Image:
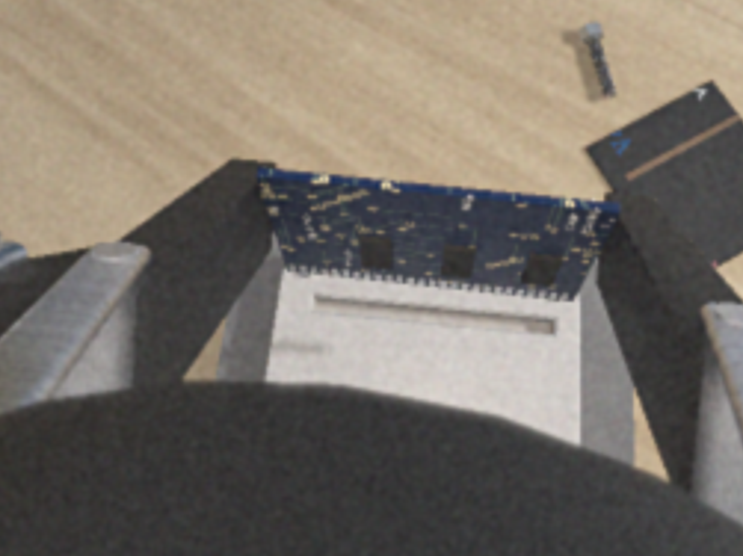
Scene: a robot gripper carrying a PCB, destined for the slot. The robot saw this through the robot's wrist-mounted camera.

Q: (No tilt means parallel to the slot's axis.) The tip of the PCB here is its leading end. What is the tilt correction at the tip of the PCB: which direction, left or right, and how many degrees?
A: Right, 2°
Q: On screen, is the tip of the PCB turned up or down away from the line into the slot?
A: down
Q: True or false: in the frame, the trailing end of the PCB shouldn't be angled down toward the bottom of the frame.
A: False
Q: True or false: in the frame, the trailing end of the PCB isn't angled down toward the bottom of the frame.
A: True
